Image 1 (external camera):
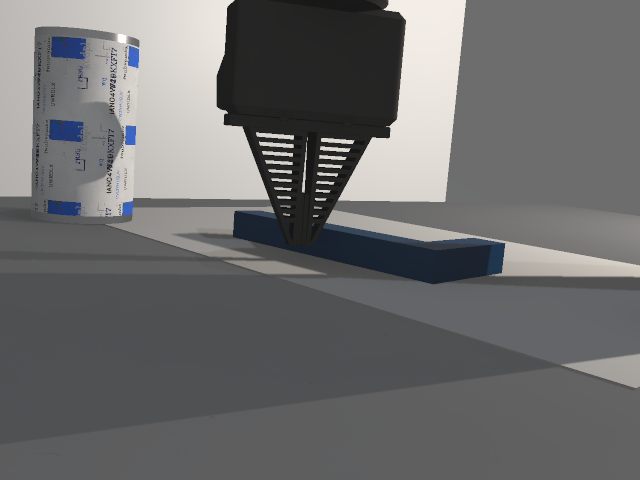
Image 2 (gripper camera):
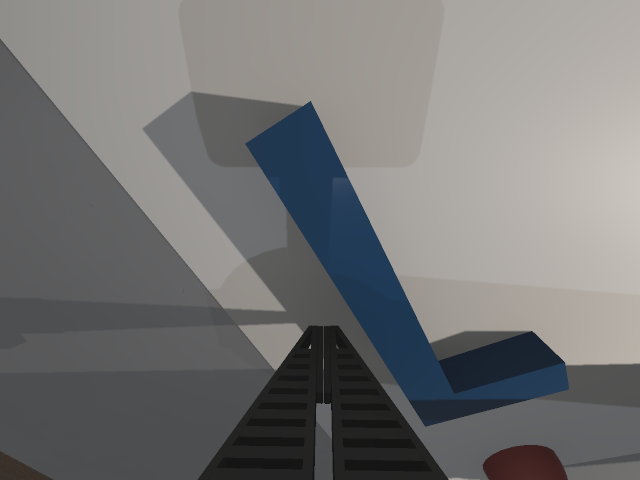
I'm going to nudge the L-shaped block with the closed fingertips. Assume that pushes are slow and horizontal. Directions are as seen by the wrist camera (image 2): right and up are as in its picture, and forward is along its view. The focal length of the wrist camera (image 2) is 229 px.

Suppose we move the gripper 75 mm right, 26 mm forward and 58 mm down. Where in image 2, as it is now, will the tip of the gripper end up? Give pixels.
(457, 416)

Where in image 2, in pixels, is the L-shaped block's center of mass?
(413, 323)

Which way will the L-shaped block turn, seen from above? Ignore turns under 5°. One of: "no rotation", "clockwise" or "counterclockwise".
counterclockwise

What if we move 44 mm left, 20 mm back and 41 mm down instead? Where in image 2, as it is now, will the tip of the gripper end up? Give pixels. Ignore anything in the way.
(200, 467)
